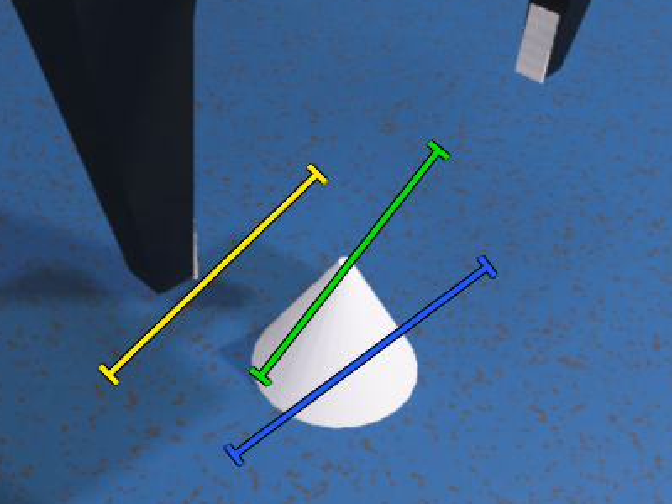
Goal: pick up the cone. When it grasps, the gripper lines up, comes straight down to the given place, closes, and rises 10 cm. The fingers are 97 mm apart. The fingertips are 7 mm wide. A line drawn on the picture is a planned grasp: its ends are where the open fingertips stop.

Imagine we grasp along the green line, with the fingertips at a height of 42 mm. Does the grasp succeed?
No
